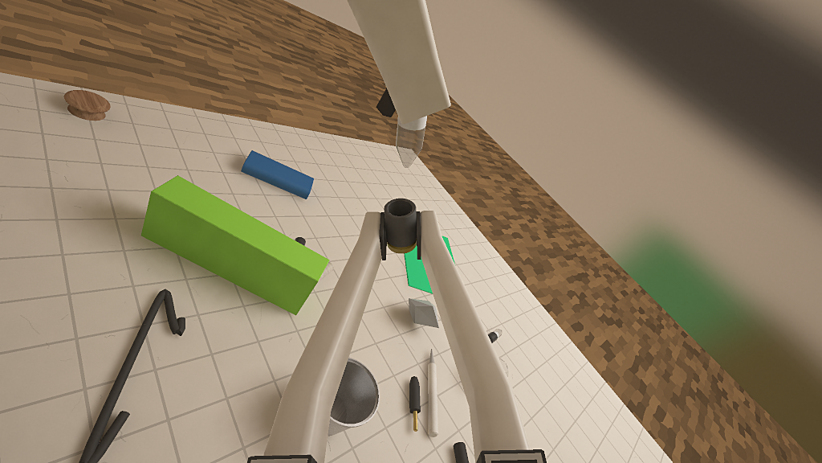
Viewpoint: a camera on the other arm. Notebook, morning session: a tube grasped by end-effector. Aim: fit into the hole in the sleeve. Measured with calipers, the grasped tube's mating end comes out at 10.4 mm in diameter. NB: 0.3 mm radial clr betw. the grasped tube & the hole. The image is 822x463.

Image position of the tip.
(406, 166)

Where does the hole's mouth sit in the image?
(400, 207)

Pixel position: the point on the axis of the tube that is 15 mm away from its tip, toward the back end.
(410, 132)

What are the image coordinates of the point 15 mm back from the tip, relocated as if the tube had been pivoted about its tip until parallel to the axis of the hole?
(405, 132)

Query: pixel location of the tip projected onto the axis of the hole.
(397, 164)

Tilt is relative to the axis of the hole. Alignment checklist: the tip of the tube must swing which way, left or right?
right

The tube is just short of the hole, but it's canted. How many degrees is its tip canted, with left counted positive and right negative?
+8°

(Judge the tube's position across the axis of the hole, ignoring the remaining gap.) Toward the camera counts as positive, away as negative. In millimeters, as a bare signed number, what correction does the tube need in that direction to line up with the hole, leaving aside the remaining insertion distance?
-2.0

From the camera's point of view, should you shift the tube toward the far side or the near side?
The far side
